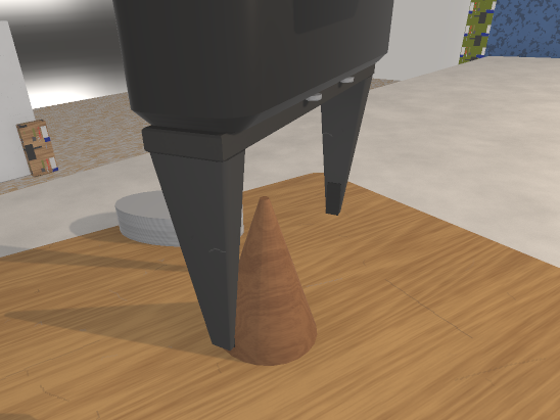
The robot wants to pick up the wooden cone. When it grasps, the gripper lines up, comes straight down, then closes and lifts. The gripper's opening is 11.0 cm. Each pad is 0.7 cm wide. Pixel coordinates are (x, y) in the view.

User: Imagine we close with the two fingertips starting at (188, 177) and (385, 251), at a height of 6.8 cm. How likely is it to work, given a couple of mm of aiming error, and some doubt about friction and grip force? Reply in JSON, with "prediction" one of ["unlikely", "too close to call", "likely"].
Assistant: {"prediction": "likely"}
